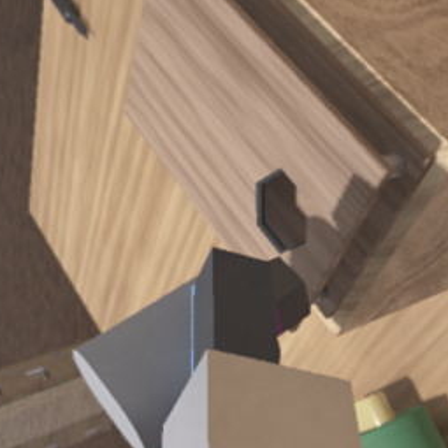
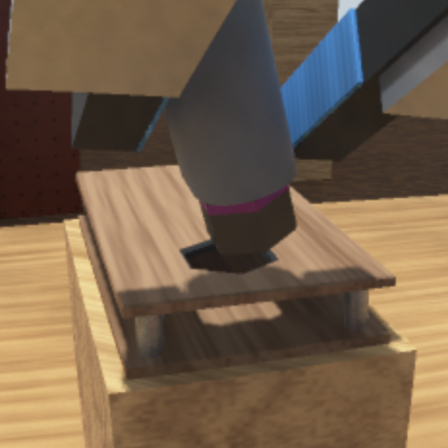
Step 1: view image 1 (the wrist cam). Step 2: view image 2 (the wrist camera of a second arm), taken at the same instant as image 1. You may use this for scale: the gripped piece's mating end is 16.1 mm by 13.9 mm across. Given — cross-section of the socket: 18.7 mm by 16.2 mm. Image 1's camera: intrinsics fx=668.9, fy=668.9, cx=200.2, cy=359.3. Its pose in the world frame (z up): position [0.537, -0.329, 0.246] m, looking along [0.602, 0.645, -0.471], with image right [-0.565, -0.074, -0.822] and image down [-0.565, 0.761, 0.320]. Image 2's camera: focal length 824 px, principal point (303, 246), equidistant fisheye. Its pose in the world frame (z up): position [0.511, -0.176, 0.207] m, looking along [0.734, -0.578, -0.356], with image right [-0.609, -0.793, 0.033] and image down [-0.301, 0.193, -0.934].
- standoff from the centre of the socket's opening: 11.3 mm
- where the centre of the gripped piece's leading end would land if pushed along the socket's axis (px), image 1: (326, 273)
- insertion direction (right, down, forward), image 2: [-0.03, 0.93, 0.36]
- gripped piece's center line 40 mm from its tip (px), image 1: (130, 388)
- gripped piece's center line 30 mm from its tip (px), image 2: (212, 70)

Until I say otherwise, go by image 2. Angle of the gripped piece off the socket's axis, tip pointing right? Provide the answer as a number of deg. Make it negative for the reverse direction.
+13

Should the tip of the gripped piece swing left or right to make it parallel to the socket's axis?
left
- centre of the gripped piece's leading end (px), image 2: (252, 232)
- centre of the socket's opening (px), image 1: (280, 212)
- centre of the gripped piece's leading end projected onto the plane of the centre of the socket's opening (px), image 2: (251, 292)

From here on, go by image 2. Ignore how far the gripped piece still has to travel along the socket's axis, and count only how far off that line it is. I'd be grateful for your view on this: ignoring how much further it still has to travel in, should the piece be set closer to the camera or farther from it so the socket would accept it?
farther

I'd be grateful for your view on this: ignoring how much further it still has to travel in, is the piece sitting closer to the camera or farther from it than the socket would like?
closer
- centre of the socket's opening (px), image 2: (228, 254)
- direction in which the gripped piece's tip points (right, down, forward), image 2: [0.18, 0.84, 0.51]
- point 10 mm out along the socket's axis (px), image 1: (245, 222)
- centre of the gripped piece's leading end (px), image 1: (287, 286)
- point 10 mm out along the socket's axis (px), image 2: (228, 206)

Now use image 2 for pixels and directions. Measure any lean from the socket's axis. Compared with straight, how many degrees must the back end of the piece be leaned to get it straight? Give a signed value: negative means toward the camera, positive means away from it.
+10°

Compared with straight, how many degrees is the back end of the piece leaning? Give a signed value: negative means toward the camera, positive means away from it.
-10°
